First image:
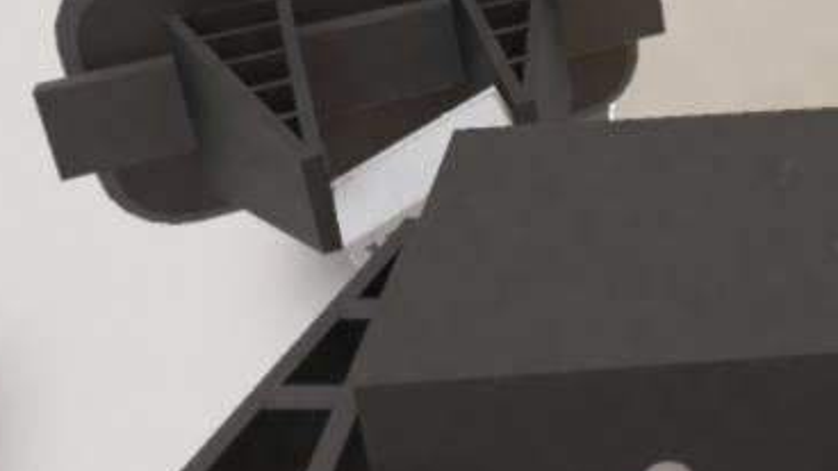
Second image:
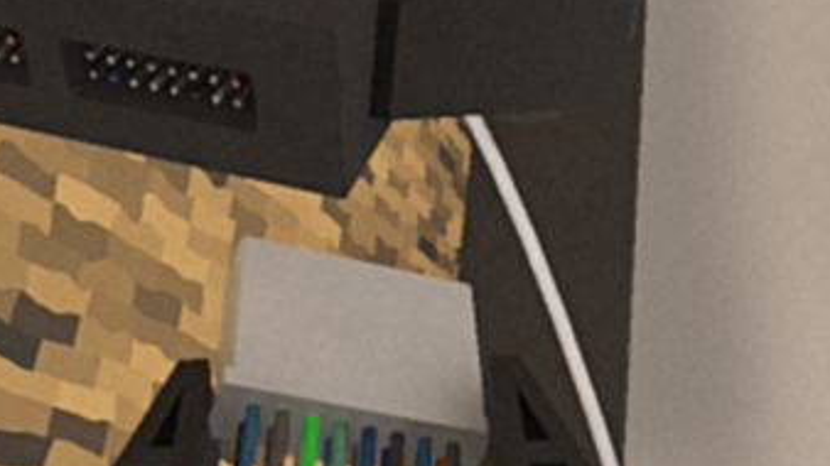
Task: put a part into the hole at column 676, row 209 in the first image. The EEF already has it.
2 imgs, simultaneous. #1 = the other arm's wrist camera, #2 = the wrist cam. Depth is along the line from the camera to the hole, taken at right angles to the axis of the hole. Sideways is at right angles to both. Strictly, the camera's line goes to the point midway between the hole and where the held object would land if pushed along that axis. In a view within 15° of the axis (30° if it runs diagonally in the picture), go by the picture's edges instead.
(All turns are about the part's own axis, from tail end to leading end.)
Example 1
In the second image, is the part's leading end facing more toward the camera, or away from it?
away
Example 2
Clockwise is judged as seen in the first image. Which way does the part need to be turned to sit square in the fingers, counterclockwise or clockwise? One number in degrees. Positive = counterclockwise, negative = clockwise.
-18.9
